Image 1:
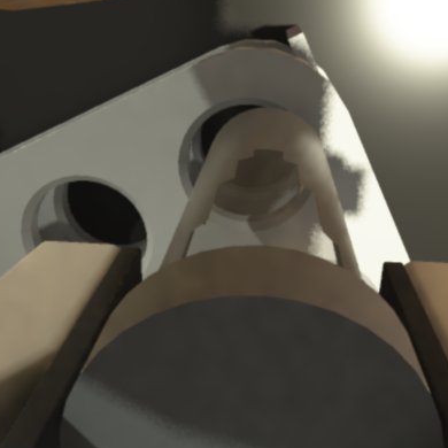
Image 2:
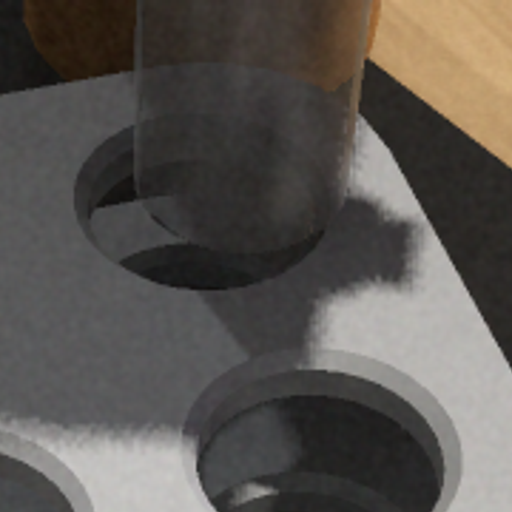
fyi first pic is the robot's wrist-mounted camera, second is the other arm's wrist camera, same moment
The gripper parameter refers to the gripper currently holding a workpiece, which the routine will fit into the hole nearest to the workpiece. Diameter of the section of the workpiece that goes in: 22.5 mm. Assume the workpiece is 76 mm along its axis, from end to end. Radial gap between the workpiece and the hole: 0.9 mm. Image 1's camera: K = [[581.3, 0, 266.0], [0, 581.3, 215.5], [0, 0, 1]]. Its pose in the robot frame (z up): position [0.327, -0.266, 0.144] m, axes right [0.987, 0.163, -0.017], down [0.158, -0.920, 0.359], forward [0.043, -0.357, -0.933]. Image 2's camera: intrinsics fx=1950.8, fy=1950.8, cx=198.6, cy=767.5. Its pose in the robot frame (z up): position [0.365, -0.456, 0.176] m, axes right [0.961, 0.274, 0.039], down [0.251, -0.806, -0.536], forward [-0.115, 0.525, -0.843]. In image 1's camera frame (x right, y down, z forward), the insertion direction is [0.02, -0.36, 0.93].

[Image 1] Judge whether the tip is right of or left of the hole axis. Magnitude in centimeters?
0.37 cm right
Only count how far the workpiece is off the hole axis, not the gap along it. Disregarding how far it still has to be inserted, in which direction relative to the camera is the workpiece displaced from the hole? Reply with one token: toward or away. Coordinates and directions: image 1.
toward
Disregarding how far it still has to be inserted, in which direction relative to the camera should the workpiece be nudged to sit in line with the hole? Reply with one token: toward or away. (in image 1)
away
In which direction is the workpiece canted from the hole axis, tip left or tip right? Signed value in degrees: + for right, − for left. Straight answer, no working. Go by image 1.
0
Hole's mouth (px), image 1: [247, 167]
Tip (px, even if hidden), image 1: [267, 164]
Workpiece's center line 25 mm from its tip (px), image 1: [264, 209]
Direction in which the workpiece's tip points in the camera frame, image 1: [0.02, -0.36, 0.93]
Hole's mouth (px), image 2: [202, 198]
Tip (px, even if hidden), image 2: [240, 185]
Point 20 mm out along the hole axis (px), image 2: [210, 37]
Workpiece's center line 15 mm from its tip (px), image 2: [249, 66]
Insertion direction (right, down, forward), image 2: [-0.04, 0.54, 0.84]
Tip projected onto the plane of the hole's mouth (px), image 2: [239, 196]
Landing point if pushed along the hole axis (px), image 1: [267, 162]
